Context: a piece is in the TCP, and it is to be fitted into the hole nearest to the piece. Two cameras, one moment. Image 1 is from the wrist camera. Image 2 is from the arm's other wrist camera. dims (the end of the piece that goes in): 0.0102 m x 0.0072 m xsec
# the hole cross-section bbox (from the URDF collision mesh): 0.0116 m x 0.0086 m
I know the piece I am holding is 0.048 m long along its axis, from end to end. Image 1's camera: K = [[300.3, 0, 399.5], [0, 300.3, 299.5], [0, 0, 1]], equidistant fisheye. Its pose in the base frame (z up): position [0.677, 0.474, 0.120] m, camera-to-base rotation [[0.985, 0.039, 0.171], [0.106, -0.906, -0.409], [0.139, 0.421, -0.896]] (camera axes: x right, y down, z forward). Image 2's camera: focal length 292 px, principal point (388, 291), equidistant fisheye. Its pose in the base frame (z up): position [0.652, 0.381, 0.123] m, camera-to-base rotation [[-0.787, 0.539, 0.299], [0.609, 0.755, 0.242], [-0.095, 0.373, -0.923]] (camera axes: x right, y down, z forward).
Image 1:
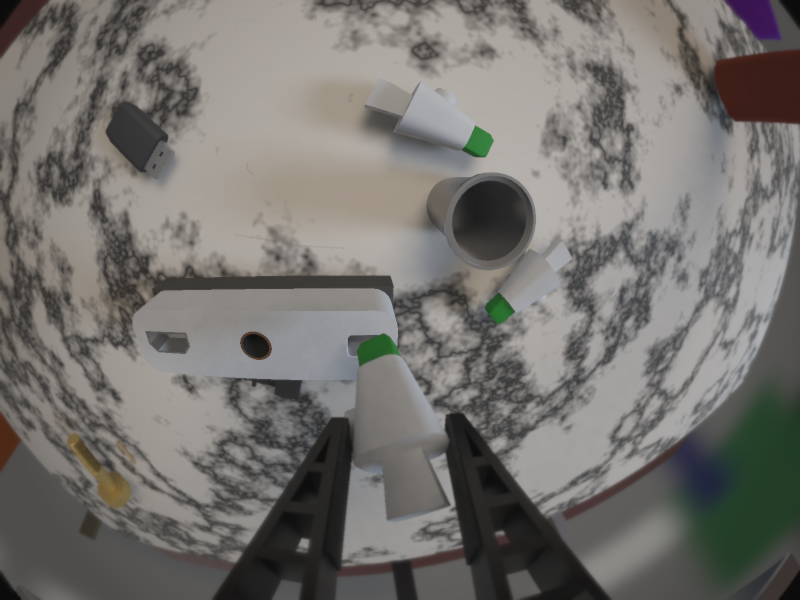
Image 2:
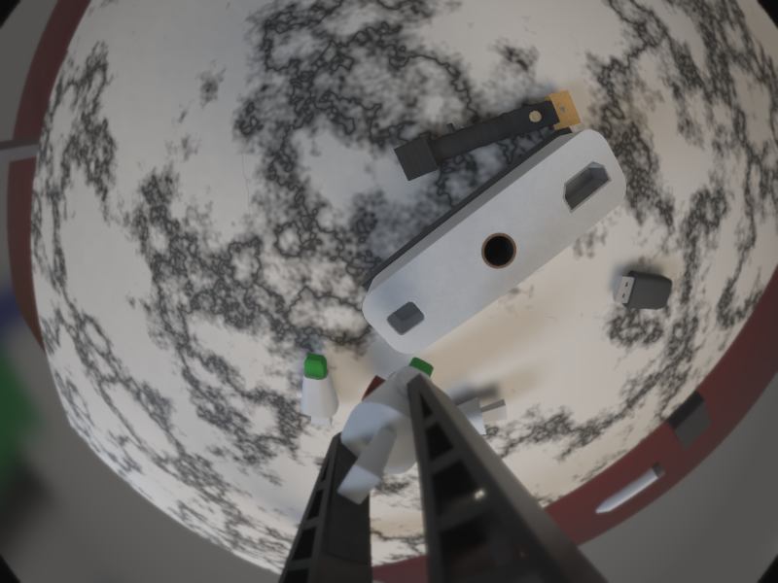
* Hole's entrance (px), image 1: (364, 346)
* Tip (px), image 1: (376, 343)
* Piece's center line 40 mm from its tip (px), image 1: (410, 480)
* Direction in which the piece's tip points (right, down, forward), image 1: [-0.22, -0.62, 0.75]
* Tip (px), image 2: (419, 370)
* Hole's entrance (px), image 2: (405, 318)
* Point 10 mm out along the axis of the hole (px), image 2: (404, 333)
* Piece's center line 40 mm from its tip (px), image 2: (372, 459)
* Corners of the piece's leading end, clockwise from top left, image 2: (416, 356), (432, 365), (421, 382), (406, 374)
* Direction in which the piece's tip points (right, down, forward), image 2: [0.32, -0.24, 0.91]
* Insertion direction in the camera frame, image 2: [0.10, -0.37, 0.92]
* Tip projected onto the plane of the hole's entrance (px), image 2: (419, 344)
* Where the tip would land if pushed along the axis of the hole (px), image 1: (372, 317)
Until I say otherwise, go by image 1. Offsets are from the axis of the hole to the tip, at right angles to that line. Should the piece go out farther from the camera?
Yes
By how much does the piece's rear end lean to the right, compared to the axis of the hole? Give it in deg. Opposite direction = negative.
4.7
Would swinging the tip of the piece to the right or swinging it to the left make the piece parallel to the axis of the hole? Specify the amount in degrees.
Right, 4.7°
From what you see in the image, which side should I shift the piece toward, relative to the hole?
The left
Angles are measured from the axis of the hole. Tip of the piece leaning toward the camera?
Yes
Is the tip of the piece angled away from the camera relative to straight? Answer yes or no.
no
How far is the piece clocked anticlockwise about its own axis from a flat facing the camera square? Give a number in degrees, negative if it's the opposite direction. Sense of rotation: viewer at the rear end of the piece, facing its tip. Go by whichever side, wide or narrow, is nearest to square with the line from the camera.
16.5
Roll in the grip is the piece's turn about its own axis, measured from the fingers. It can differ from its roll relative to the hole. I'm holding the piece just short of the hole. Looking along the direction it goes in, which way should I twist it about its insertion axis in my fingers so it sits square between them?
Clockwise
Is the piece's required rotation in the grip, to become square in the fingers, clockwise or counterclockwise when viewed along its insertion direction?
Clockwise
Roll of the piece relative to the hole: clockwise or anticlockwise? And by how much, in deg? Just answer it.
Anticlockwise, 28.0°
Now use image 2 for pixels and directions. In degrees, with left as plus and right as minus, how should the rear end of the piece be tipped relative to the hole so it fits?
-13.5°
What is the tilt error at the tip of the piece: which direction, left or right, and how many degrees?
Right, 13.5°
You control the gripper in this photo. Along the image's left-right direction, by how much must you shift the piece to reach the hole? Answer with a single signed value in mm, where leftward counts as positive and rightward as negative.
+5.2 mm
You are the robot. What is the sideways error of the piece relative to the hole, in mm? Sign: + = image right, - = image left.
+5.2 mm
